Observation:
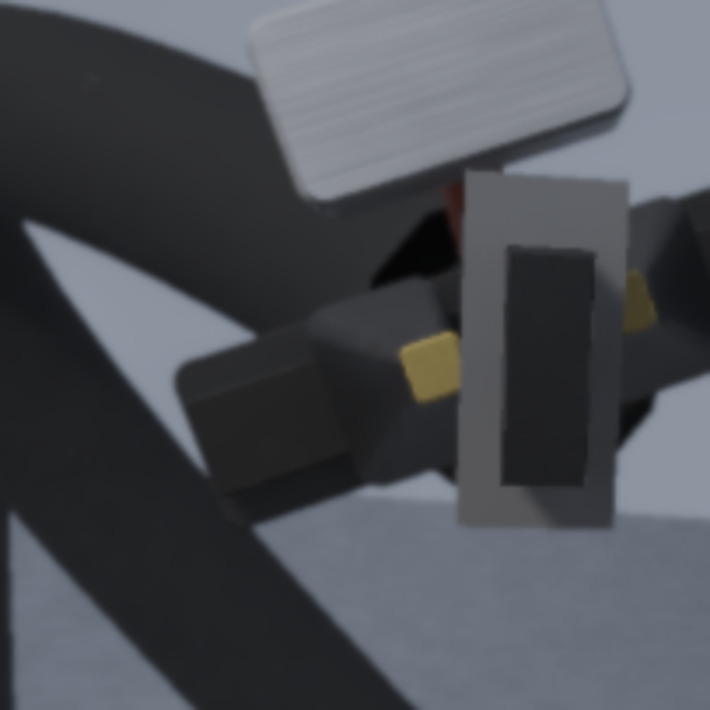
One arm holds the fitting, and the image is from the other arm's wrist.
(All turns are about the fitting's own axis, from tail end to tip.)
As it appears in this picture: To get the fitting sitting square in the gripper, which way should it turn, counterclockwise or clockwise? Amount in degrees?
21 deg counterclockwise
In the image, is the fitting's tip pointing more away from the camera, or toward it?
Toward
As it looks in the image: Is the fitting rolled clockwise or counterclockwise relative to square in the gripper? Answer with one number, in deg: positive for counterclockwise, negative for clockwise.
-21
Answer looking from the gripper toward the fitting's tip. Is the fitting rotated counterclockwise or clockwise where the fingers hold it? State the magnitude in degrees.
21 deg counterclockwise
